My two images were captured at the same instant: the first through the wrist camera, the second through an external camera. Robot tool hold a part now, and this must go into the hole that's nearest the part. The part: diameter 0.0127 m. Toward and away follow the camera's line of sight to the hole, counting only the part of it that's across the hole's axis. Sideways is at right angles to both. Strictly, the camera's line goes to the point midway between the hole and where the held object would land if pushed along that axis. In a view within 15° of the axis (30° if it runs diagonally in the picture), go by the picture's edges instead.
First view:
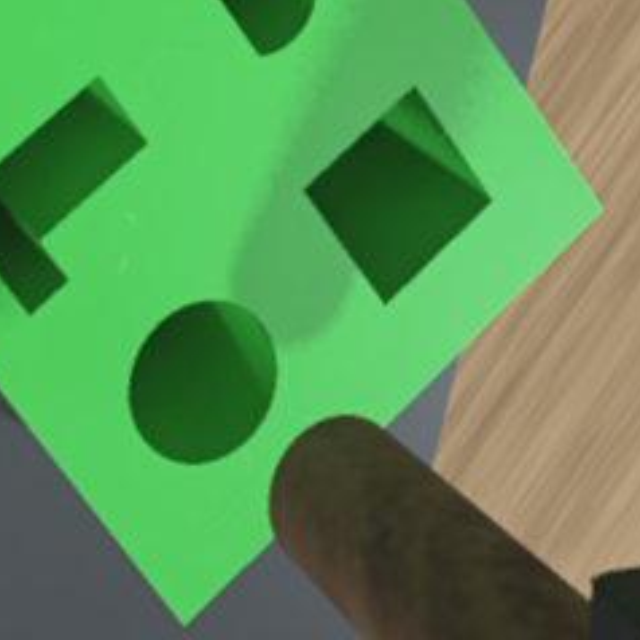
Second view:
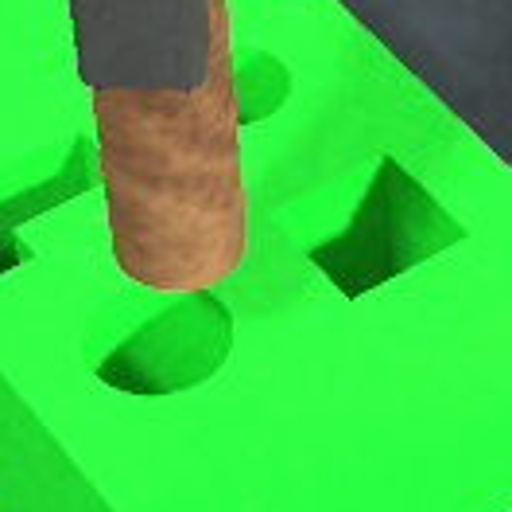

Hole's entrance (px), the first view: (204, 382)
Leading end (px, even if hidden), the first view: (328, 484)
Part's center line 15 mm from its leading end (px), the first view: (445, 596)
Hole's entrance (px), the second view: (157, 337)
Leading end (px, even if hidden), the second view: (180, 249)
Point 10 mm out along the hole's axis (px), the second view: (148, 267)
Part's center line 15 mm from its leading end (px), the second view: (168, 135)
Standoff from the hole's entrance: 15 mm
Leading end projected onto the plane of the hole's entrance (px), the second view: (193, 352)
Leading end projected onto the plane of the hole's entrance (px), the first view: (239, 398)

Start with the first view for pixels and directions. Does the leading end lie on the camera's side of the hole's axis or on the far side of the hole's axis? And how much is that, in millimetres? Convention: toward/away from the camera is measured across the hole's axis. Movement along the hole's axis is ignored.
Far side, 4 mm

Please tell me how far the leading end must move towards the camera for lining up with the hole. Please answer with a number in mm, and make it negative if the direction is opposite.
4

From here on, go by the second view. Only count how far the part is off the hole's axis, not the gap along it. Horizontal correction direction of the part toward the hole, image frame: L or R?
L

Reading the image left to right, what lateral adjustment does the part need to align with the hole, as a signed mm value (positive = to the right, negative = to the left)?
-3 mm
